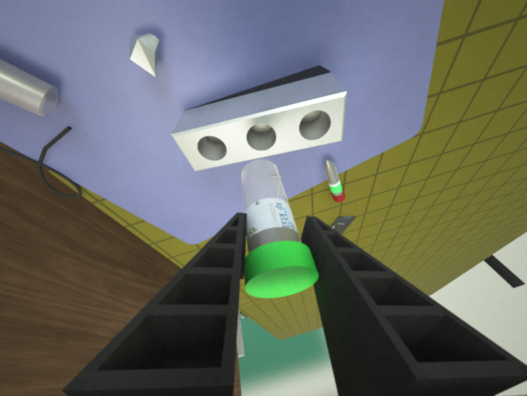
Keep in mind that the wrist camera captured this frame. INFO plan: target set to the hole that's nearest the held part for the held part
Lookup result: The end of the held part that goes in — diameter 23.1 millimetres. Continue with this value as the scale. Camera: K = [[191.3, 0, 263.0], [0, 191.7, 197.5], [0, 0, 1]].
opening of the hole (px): (261, 138)
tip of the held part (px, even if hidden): (259, 174)
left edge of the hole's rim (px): (246, 138)
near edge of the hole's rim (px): (261, 123)
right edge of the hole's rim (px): (276, 137)
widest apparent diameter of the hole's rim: 30 px
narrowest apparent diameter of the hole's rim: 27 px
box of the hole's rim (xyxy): [246, 123, 276, 150]
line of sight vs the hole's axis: 31 degrees
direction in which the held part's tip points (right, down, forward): [-0.14, -0.69, 0.71]
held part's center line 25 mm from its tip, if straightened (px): (260, 205)
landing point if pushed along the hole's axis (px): (259, 137)
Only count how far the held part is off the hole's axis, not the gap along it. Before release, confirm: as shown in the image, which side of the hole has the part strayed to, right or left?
Left
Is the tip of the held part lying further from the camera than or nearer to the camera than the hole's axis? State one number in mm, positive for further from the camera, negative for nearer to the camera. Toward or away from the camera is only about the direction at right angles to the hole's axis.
-0.9
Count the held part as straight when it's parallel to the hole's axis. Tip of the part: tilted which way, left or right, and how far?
7° to the left
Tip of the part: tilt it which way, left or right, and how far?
7° to the right
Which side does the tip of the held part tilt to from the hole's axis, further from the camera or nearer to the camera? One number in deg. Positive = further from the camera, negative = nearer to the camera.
4
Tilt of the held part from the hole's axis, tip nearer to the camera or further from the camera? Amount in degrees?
4 degrees further
